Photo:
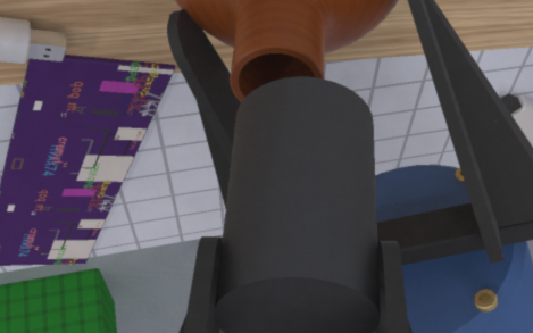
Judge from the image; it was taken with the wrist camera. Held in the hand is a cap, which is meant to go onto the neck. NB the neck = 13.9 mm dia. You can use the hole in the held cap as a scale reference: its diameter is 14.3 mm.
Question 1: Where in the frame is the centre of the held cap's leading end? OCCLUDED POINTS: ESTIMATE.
[304, 123]
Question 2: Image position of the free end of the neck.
[277, 83]
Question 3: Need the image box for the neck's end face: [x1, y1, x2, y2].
[230, 46, 324, 116]
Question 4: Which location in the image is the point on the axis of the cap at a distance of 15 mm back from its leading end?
[301, 214]
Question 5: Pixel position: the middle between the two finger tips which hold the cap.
[299, 249]
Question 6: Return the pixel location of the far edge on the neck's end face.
[276, 116]
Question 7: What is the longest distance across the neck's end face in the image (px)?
94
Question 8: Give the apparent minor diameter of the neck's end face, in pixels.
70
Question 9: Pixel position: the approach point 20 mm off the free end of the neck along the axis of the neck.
[270, 186]
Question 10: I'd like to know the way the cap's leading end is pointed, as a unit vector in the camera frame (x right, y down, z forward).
[0.01, -0.77, 0.64]
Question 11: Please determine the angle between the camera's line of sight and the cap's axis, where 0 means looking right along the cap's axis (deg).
49
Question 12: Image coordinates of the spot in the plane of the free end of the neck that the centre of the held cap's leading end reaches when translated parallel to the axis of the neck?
[306, 72]
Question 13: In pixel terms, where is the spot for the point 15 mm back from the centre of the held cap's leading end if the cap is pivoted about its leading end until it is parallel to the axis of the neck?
[302, 209]
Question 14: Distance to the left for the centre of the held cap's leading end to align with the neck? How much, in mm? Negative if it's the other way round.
4.1
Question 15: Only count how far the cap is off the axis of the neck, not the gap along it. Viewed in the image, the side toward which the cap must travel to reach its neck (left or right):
Left
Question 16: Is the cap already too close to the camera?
Yes
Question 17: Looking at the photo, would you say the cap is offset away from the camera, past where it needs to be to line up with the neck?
No
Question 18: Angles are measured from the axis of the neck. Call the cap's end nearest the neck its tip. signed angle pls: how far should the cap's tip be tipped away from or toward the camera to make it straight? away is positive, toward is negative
+4°
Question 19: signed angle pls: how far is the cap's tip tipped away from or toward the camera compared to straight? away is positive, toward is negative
-4°
